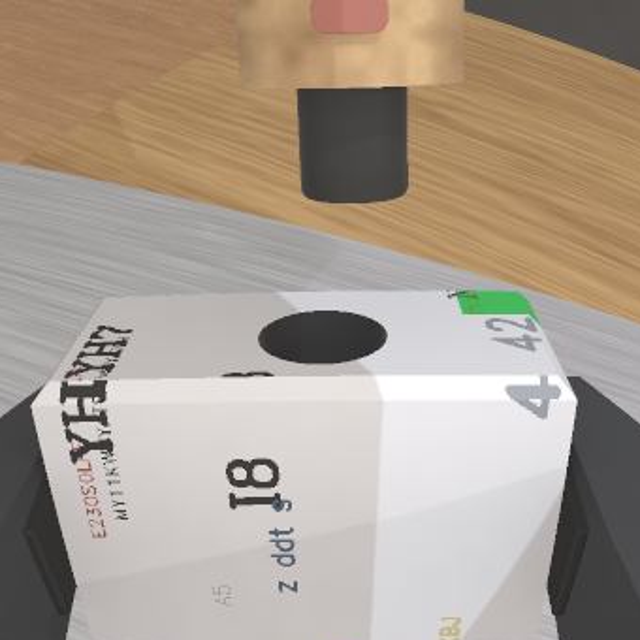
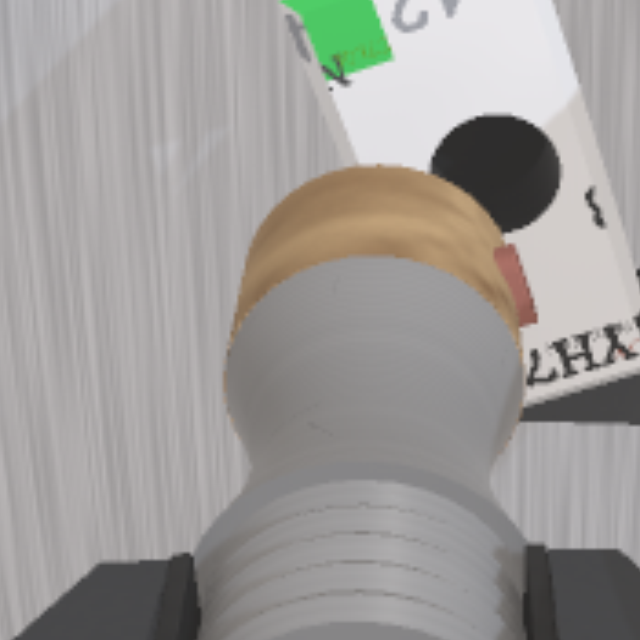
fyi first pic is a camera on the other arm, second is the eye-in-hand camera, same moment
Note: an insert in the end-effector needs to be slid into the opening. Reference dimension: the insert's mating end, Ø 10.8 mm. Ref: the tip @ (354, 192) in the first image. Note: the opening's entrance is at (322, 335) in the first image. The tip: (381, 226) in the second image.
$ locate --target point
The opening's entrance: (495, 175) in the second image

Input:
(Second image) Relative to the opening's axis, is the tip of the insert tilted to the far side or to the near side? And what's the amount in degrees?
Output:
1° to the near side

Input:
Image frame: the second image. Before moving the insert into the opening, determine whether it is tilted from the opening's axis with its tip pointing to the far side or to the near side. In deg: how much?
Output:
1° to the near side

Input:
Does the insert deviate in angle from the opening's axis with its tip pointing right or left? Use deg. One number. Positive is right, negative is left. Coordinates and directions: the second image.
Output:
2

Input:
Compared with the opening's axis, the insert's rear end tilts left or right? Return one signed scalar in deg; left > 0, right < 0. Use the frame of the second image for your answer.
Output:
2

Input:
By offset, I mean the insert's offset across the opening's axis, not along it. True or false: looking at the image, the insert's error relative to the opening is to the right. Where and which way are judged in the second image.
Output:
False

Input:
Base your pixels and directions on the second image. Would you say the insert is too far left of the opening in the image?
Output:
Yes
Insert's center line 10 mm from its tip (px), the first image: (352, 95)
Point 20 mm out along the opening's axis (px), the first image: (316, 126)
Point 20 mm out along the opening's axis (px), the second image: (514, 264)
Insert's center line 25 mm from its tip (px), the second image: (374, 370)
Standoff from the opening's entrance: 11.3 mm
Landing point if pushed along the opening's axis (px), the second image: (379, 179)
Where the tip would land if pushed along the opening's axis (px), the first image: (355, 295)
